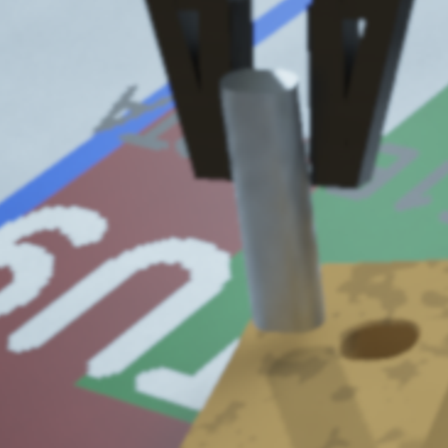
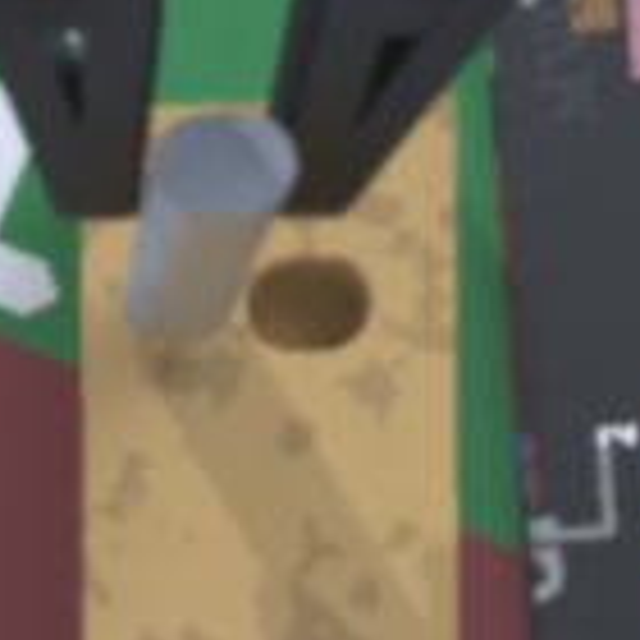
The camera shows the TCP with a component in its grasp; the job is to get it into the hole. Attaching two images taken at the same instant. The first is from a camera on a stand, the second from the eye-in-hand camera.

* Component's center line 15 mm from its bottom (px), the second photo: [199, 233]
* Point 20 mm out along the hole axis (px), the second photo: [324, 251]

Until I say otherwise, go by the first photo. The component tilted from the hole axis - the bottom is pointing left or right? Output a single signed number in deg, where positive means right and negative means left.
-9.0
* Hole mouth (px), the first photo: [377, 339]
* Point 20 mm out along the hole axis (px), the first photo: [328, 176]

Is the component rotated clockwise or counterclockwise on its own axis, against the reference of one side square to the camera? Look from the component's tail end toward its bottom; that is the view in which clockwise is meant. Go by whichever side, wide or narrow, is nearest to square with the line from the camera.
Clockwise
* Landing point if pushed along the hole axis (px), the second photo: [177, 309]
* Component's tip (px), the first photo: [289, 319]
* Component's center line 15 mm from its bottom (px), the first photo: [272, 189]

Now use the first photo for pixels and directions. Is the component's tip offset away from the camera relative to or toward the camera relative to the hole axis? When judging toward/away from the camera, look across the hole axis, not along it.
Away

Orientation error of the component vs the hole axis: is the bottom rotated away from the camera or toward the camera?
Toward
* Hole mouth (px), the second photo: [308, 306]
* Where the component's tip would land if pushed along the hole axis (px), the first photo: [296, 341]
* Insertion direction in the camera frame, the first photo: [0.14, 0.82, 0.56]
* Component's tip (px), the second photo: [176, 302]
